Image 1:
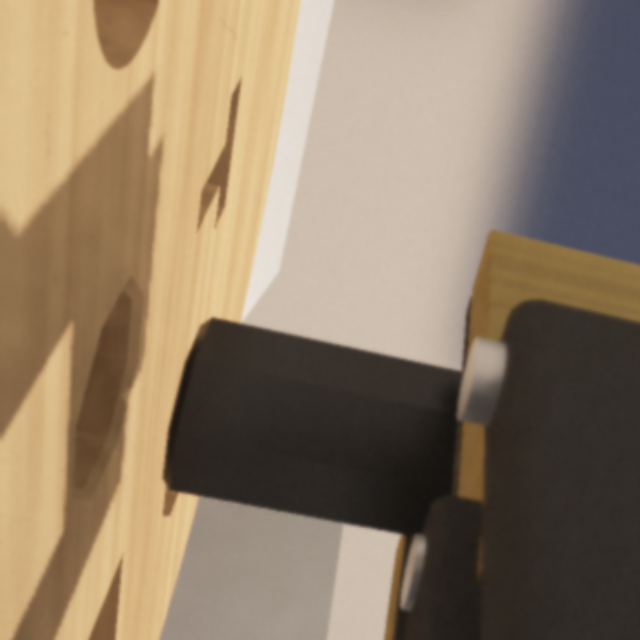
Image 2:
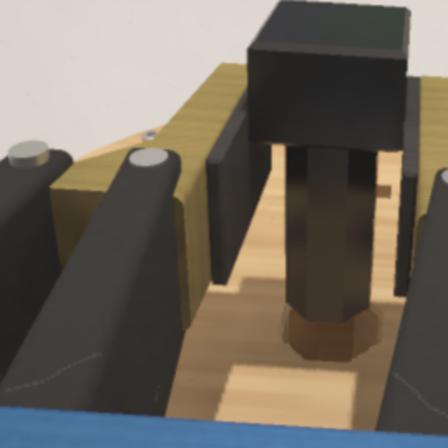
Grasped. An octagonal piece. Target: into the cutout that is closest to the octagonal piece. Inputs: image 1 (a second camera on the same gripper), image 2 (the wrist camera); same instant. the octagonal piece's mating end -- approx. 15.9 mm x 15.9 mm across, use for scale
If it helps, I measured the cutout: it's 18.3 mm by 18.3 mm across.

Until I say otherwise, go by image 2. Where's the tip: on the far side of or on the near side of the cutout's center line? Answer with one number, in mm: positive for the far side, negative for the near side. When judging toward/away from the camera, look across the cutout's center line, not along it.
-0.4
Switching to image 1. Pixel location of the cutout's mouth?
x=110, y=390
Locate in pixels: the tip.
x=184, y=404
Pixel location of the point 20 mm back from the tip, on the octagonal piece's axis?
x=400, y=447
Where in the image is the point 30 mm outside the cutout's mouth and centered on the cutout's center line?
x=433, y=455
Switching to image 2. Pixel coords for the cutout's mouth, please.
x=331, y=323
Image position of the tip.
x=329, y=297
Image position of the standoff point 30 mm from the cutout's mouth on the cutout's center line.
x=334, y=190
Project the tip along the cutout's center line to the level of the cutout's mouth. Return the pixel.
x=328, y=324
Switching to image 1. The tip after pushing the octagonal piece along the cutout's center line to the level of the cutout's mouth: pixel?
x=109, y=389
